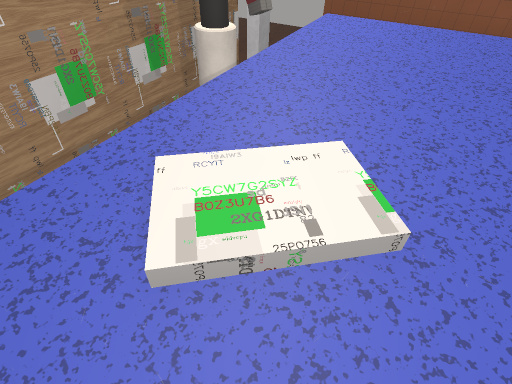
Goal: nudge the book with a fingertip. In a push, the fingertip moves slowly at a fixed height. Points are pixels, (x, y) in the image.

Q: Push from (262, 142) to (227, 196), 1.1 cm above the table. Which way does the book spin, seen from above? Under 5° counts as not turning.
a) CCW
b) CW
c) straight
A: a
